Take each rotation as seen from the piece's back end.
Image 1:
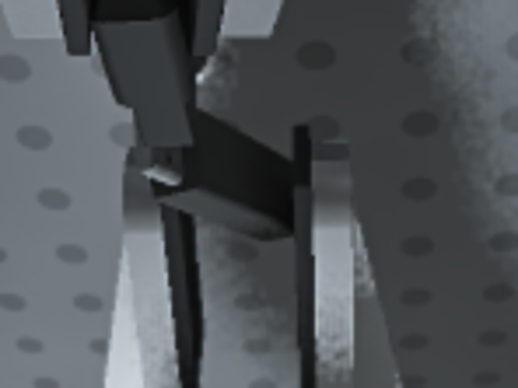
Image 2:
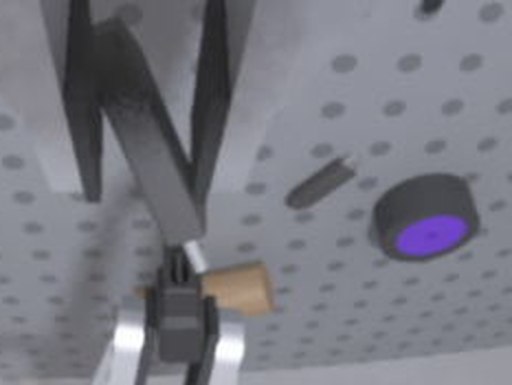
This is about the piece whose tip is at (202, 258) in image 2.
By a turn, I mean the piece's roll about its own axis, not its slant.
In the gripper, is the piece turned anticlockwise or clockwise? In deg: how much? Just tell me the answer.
Clockwise, 4.3°
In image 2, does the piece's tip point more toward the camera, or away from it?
Away
